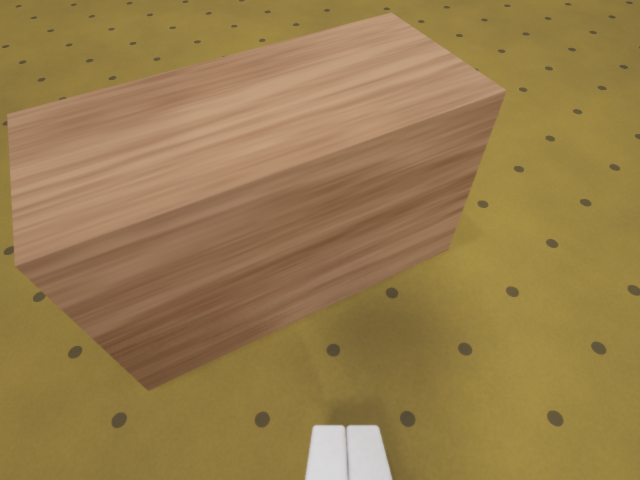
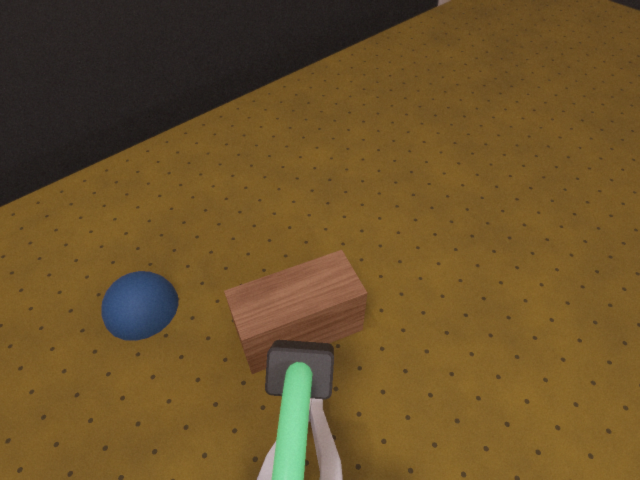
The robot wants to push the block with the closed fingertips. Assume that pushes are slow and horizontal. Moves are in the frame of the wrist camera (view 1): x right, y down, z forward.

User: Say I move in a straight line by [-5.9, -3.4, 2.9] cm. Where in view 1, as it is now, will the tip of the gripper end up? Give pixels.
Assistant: [125, 273]

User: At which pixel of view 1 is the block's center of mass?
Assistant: [273, 196]

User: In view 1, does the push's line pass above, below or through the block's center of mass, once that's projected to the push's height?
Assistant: Below it

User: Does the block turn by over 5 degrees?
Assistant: Yes

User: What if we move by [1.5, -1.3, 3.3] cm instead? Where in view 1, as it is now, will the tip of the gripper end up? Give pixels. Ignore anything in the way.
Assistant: [389, 345]
